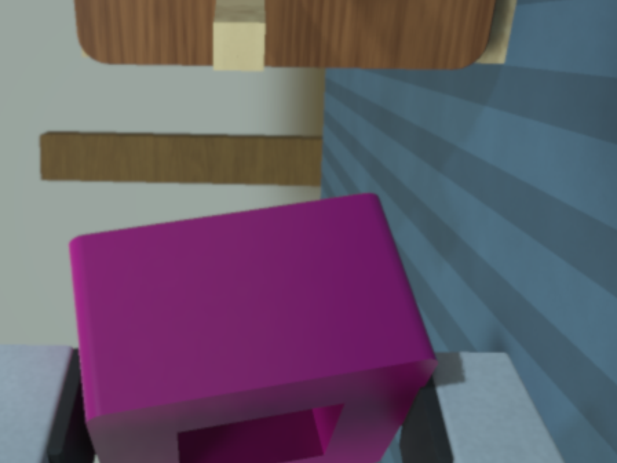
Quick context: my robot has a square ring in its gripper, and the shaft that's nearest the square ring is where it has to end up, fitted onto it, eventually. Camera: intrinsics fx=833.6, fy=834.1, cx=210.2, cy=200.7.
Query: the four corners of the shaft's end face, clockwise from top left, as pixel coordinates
[213, 22], [265, 23], [263, 70], [213, 70]
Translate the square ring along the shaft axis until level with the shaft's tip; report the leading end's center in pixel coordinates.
[235, 48]
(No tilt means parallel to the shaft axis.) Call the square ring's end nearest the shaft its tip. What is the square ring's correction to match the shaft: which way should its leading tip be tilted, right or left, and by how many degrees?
Right, 13 degrees
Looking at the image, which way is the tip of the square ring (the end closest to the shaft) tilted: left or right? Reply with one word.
left
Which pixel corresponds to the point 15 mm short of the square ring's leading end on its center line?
[245, 391]
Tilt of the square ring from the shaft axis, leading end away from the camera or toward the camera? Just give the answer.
Toward
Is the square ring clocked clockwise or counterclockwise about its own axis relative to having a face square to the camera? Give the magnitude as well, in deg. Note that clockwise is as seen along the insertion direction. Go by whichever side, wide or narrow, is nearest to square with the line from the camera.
7° clockwise
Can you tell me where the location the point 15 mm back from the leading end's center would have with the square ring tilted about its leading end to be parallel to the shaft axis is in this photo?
[219, 364]
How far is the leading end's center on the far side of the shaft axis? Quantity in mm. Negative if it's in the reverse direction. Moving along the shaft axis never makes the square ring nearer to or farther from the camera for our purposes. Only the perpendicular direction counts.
0.3
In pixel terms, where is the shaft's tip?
[239, 47]
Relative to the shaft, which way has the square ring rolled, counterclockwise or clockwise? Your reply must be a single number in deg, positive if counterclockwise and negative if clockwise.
1
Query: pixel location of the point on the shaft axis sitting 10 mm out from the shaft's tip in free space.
[238, 64]
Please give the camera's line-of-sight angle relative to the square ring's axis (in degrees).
63
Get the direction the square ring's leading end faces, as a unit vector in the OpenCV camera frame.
[-0.18, -0.82, 0.55]
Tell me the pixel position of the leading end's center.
[223, 287]
